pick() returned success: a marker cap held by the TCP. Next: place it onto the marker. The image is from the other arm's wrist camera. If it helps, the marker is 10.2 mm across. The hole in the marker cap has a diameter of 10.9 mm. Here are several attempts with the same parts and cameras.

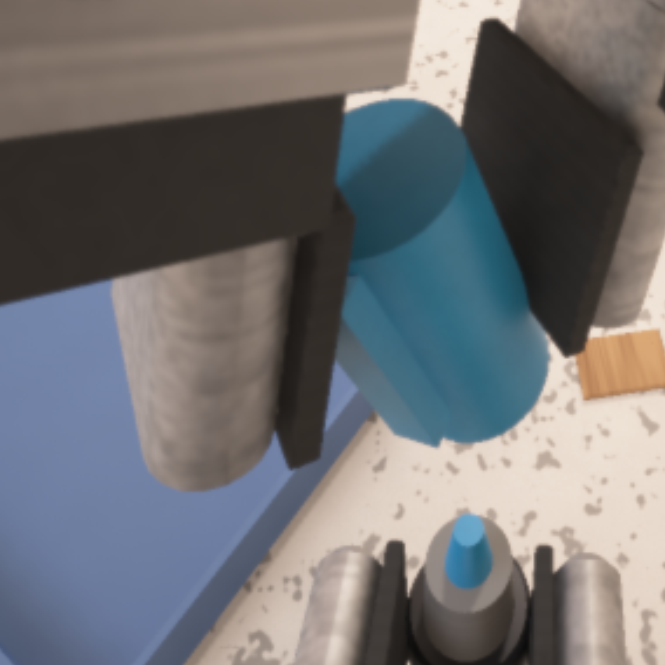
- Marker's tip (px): [468, 529]
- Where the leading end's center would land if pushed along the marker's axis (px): [478, 516]

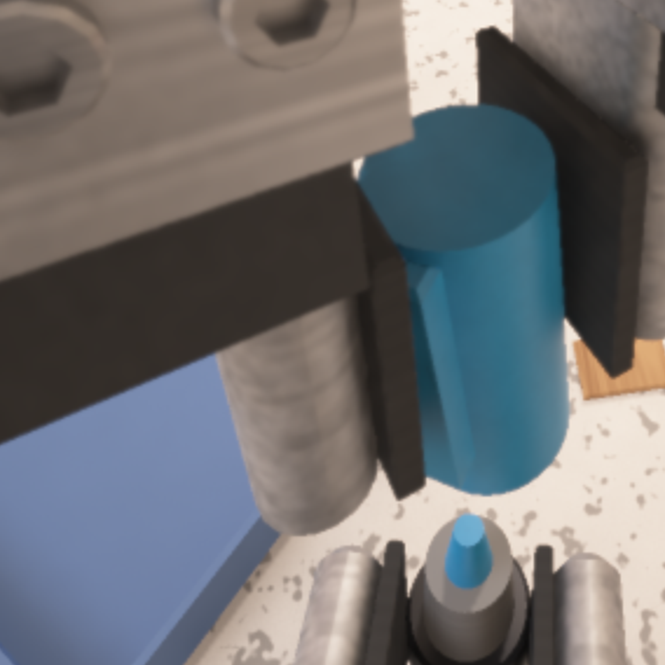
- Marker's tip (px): [468, 529]
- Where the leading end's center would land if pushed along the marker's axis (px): [490, 565]

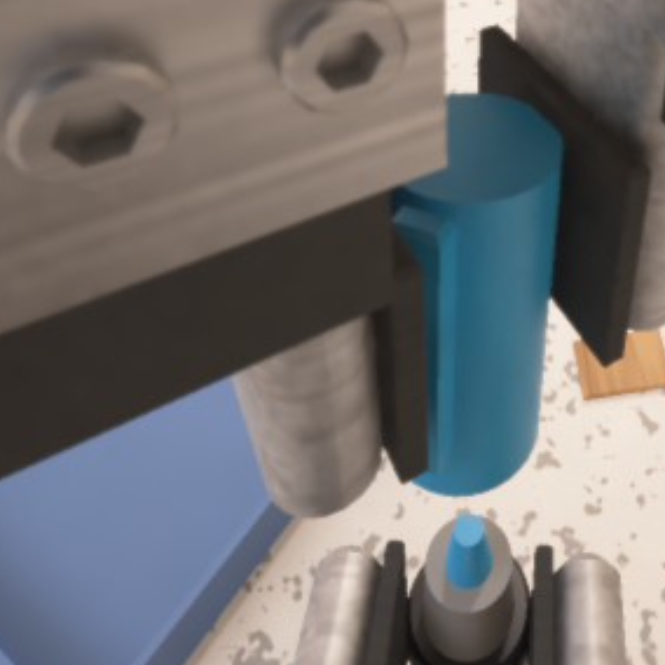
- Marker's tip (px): [468, 529]
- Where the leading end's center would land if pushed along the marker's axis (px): [464, 566]

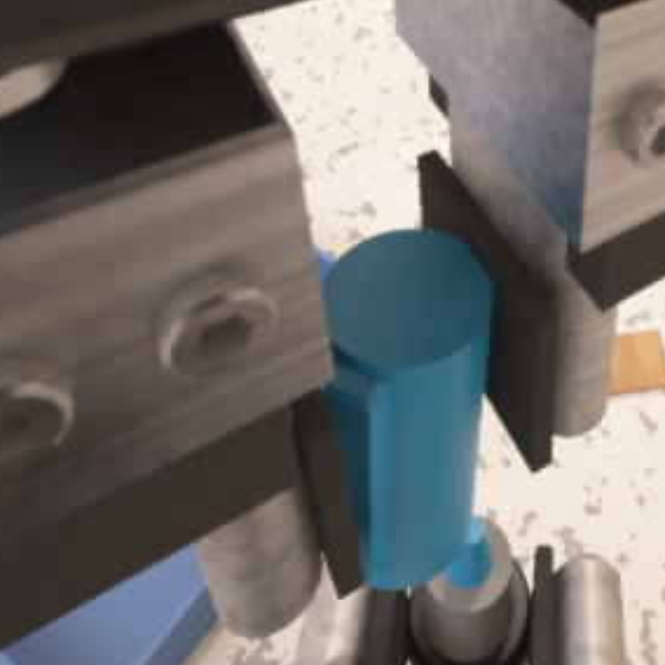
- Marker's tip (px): [468, 529]
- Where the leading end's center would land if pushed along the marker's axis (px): [406, 569]

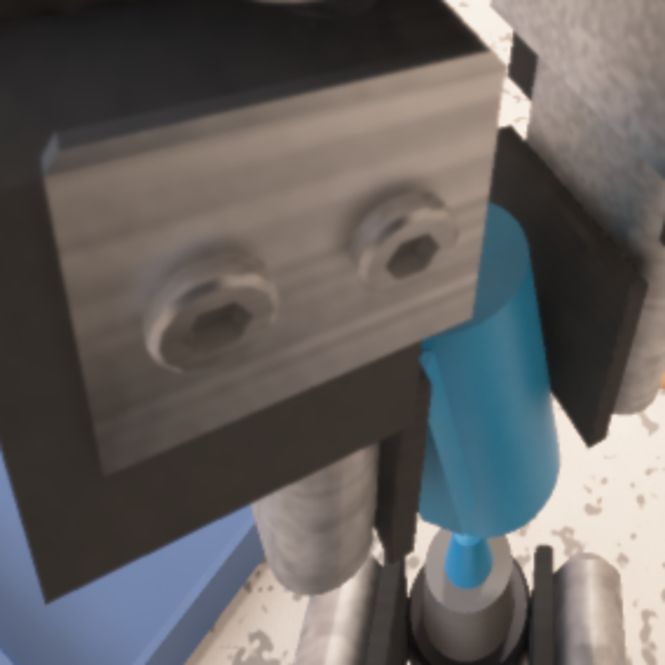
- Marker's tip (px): [468, 529]
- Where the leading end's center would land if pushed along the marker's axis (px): [491, 531]

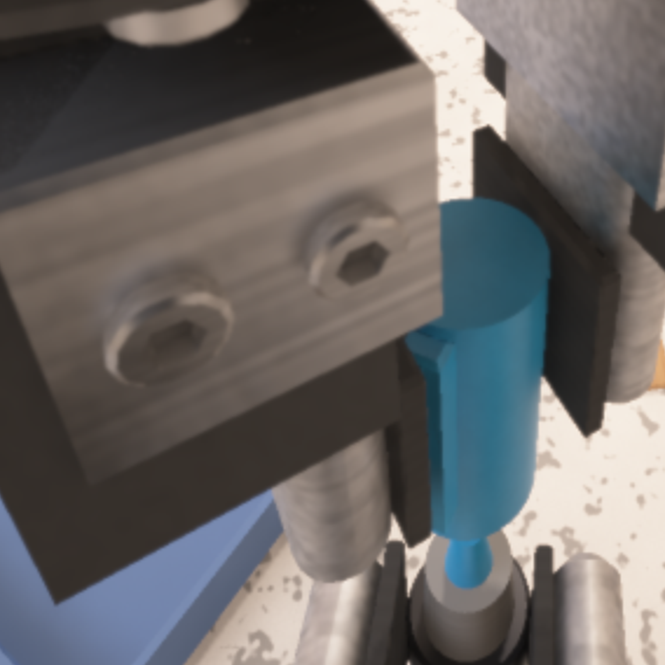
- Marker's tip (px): [468, 529]
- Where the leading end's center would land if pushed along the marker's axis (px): [468, 529]

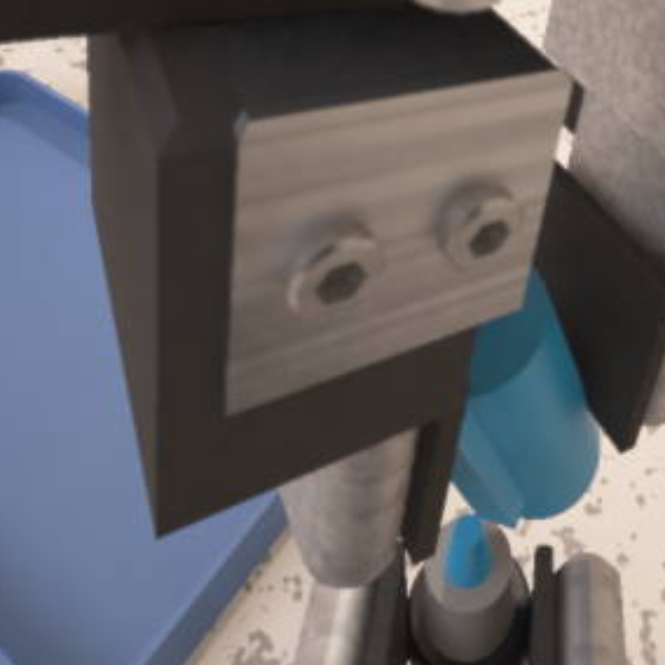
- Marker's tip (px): [468, 529]
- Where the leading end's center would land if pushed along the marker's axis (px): [538, 479]

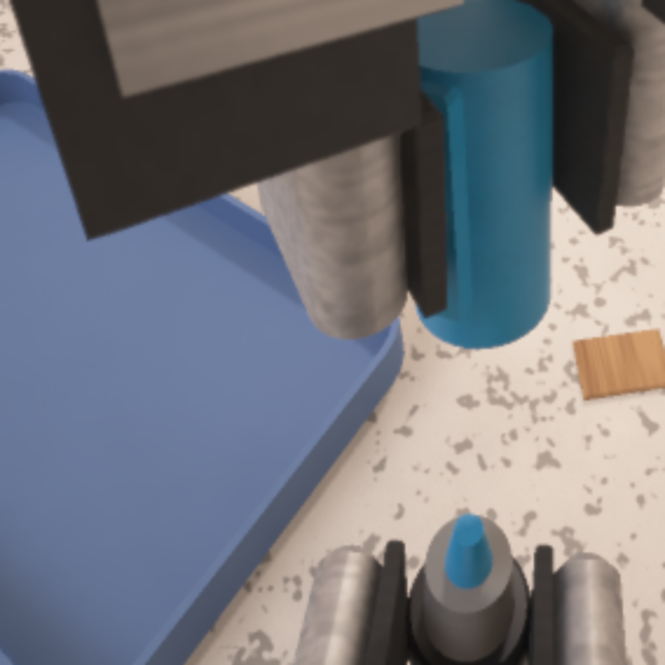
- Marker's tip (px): [468, 529]
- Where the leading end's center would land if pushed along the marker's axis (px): [482, 452]
